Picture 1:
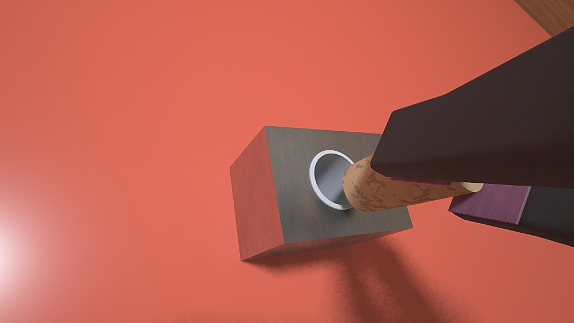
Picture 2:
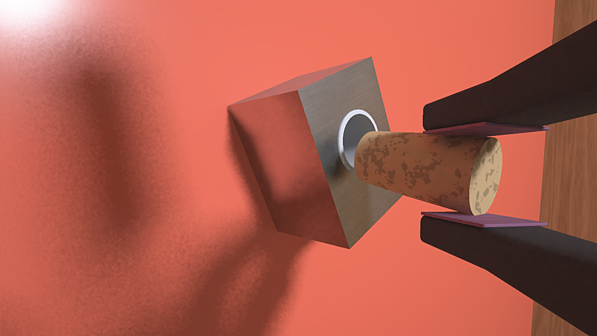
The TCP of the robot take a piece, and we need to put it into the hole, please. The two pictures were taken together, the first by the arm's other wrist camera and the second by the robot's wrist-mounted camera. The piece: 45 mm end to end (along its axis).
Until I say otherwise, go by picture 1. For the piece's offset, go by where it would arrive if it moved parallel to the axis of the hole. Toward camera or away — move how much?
0.8 mm toward the camera.
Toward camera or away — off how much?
0.8 mm away from the camera.
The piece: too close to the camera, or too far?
Too far
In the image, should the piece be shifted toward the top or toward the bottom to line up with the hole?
Toward the top
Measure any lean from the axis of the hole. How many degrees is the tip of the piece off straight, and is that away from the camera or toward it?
6°, toward the camera
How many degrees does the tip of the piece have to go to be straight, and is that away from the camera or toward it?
6°, away from the camera
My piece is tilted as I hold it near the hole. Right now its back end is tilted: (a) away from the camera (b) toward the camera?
a
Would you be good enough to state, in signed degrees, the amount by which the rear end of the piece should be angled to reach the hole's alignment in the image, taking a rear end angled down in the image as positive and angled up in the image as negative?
-6°
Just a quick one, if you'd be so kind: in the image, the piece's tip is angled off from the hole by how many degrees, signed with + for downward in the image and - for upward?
-6°
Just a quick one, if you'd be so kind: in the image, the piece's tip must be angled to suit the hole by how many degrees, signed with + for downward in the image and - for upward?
+6°
